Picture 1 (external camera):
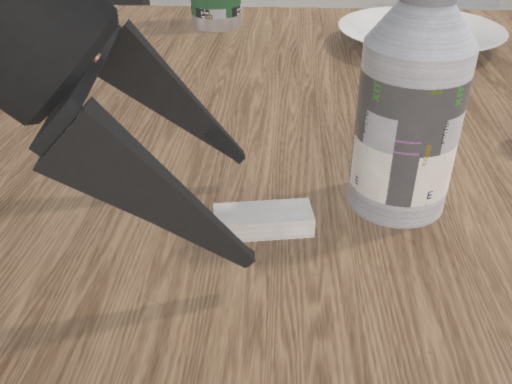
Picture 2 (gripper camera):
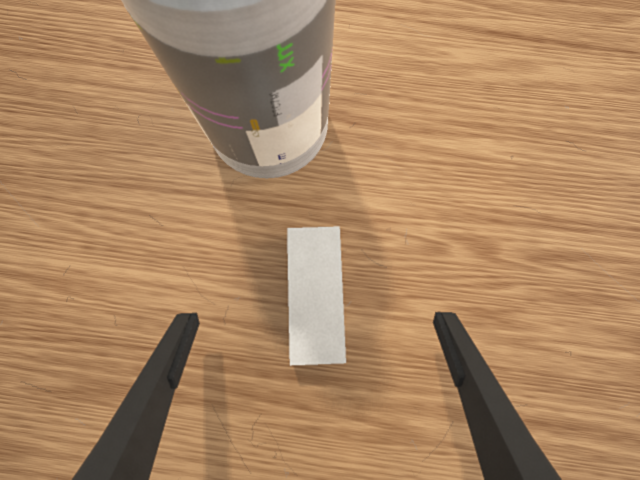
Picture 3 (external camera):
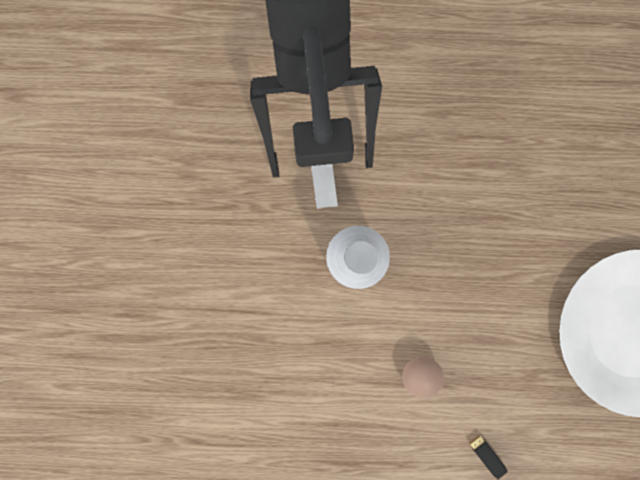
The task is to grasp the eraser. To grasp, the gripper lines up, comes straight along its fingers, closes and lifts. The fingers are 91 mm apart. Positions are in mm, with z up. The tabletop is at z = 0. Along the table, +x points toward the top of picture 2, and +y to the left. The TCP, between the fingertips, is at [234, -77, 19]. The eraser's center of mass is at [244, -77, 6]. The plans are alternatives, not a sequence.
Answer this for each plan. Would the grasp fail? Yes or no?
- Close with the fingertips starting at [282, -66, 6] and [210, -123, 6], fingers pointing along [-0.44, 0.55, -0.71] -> Yes
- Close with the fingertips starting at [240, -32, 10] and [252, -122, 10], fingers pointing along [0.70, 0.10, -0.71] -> No
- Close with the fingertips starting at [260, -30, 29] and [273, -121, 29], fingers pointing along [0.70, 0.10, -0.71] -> Yes
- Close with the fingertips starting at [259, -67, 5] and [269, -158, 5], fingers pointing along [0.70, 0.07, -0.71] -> Yes
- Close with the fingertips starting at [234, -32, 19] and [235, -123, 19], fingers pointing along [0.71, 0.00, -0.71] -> Yes
